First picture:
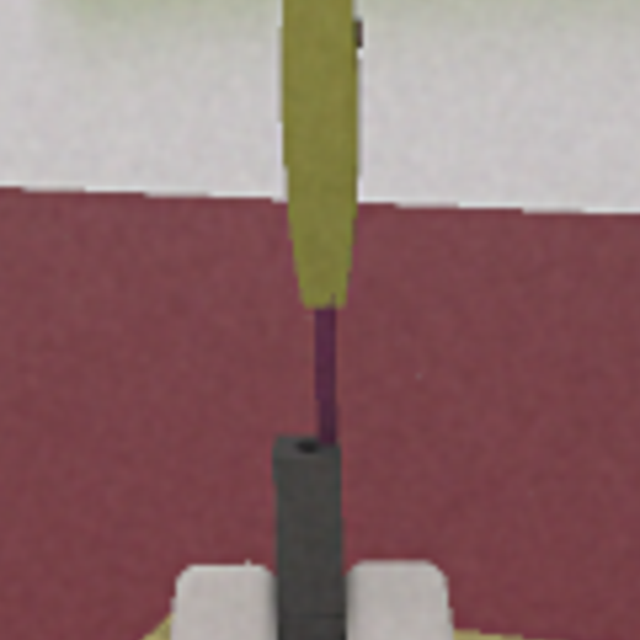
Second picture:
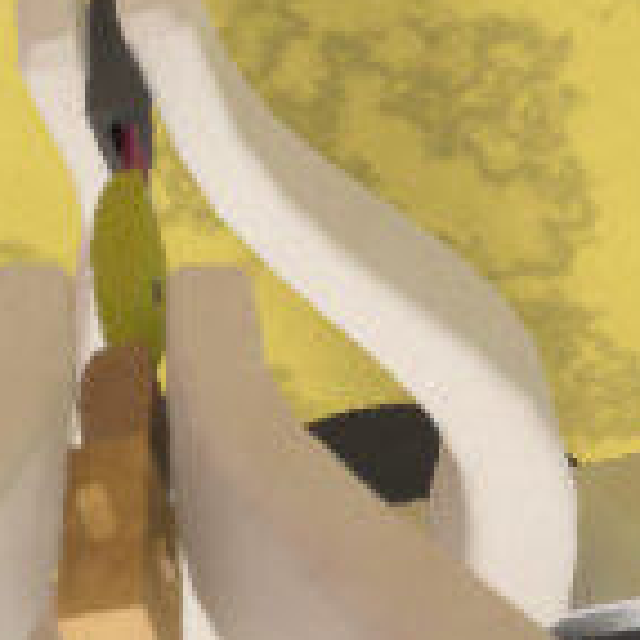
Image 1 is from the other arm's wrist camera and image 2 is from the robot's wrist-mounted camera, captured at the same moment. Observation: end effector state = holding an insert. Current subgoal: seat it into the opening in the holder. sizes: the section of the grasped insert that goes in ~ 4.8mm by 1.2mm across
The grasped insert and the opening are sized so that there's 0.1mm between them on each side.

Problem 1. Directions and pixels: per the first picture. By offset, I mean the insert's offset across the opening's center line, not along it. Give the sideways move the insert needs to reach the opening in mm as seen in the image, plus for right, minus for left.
-1.3 mm
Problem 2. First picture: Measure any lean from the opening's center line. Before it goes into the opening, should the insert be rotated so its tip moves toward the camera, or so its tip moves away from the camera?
It should be rotated so its tip moves away from the camera.
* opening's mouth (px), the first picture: [306, 446]
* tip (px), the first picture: [327, 442]
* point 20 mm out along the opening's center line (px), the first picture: [298, 138]
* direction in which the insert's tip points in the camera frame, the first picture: [0.02, 1.00, 0.02]
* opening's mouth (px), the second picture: [119, 141]
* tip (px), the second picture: [134, 142]
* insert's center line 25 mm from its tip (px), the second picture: [130, 289]
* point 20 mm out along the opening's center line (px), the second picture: [119, 269]
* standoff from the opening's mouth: 0.3 mm
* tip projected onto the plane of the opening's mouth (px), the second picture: [134, 140]
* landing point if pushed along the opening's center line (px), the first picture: [327, 447]
